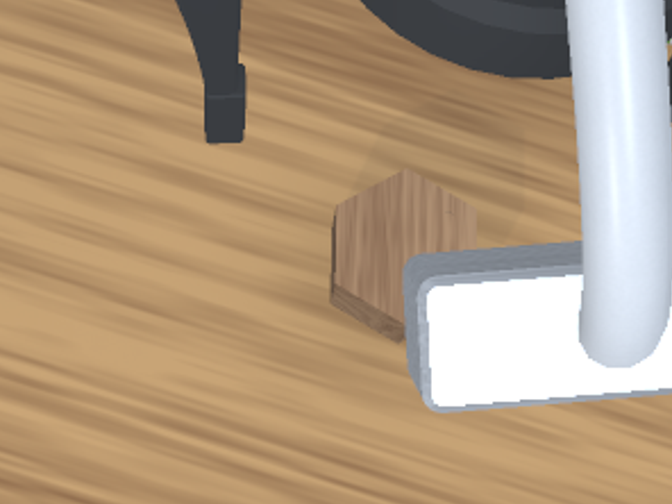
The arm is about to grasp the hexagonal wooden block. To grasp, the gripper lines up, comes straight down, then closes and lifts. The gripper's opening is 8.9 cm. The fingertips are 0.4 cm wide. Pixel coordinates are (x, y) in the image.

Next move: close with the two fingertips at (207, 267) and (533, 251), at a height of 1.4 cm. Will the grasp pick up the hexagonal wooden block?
Yes.
